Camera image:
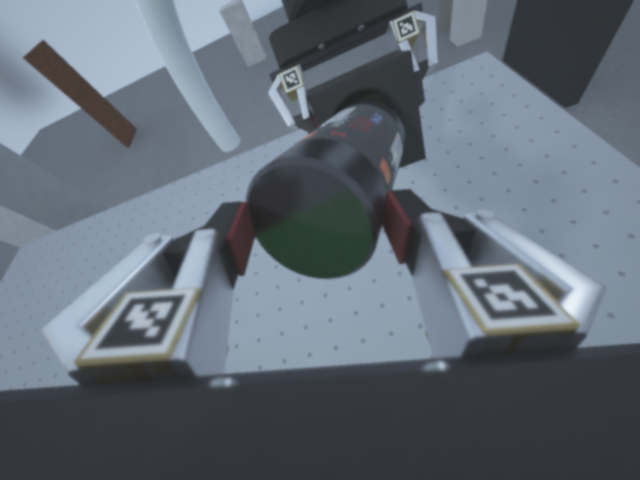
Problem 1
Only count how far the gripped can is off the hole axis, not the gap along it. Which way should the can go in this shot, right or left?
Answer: It should go right.

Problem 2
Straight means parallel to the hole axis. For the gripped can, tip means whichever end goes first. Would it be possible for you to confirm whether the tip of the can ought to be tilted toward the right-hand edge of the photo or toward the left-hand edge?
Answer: It ought to be tilted toward the left-hand edge.

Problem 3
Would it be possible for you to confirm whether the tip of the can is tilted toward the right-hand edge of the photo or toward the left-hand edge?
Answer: It is tilted toward the right-hand edge.
